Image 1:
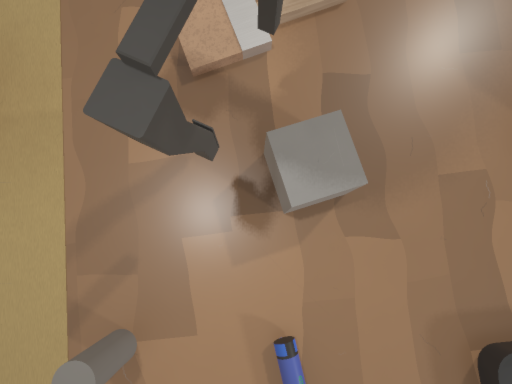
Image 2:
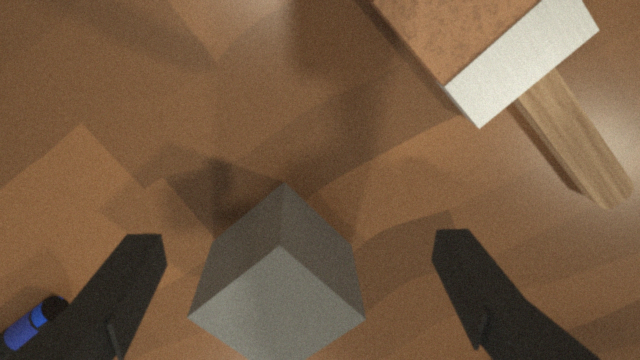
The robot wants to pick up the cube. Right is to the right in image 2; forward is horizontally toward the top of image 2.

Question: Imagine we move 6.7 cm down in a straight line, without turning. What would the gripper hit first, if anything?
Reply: Nothing
